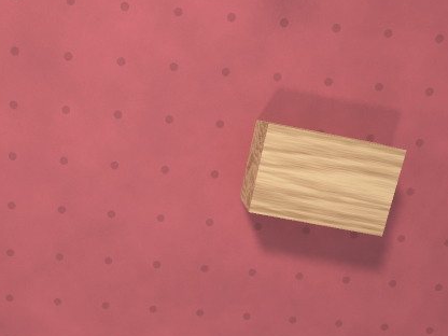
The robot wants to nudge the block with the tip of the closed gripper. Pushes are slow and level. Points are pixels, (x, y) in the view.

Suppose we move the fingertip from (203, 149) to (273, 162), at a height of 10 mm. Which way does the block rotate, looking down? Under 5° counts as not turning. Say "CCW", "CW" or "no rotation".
no rotation
